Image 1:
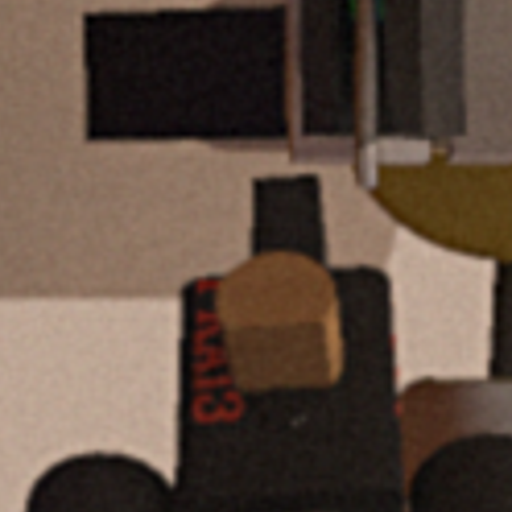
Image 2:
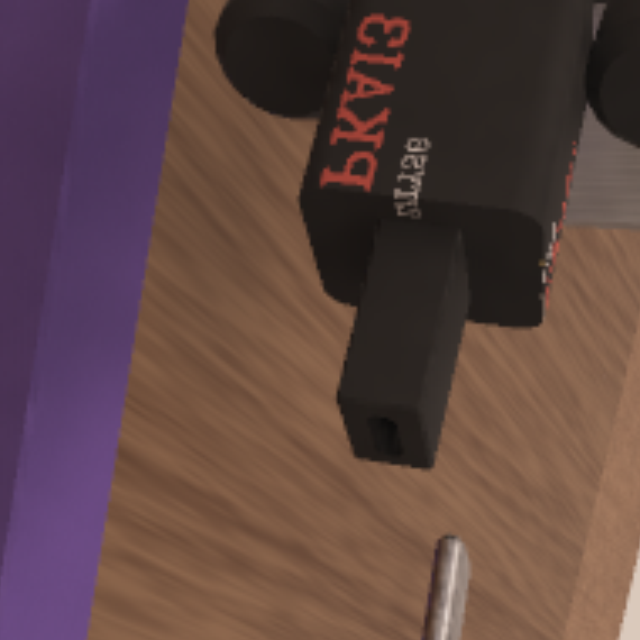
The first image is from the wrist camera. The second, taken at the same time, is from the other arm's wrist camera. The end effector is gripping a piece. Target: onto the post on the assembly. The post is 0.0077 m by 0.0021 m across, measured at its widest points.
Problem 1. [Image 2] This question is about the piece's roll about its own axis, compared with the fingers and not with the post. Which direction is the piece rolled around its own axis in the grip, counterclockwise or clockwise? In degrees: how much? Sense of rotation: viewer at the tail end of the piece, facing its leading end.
Counterclockwise, 4°

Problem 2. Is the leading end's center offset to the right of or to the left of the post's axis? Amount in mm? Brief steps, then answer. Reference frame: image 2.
Leading end at [385, 436], post at [454, 548]
Gap along the axis ≈ 9.8 mm
Pushed straight on, it lands at [366, 554]
Its miss has a component of 86.4 px left
Scale that way ≈ 13.15 px/mm
Offset = 86.4 / 13.15 = 6.6 mm
=> Left, 6.6 mm

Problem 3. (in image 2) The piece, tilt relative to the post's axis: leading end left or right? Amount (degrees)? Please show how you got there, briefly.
Leading end at [385, 436]
30 mm back along its center line: [460, 111]
If it were straight, that would be at [439, 105]
The difference has a component of 20.7 px right
At about 11.89 px/mm, that's 20.7 / 11.89 = 1.7 mm
Its tail end leans asin(1.7 / 30) = 3° that way, so its leading end points left
=> Left, 3°

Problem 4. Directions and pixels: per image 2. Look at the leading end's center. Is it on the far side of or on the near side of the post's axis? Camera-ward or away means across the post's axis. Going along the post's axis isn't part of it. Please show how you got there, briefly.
Image 2: leading end at [385, 436], post at [454, 548]
Image 1: leading end at [290, 215], post at [364, 169]
Let g be the gap along the axis, d the offset away from image 2's camera, and s the offset to the right in image 2
s ≈ -6.6 mm
In image 2 it looks 8.0 mm out along the axis: 0.96 g - 0.29 d - 0.01 s = 8.0
In image 1 it looks 4.8 mm out along the axis: 0.74 g - 0.66 d - 0.13 s = 4.8
Solving: g = 9.8 mm, d = 5.0 mm
=> Far side

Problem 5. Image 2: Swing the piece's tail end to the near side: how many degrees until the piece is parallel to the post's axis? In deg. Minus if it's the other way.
1
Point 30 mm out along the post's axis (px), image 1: [361, 402]
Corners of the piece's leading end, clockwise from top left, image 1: [250, 175], [319, 170], [328, 253], [263, 257]
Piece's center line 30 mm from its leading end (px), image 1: [295, 465]
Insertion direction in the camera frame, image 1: [0.01, -0.76, 0.65]
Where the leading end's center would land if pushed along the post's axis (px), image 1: [294, 144]

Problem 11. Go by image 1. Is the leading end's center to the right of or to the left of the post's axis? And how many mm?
Left, 7.5 mm

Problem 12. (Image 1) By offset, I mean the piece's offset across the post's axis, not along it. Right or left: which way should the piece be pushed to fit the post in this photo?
It should be pushed to the right.
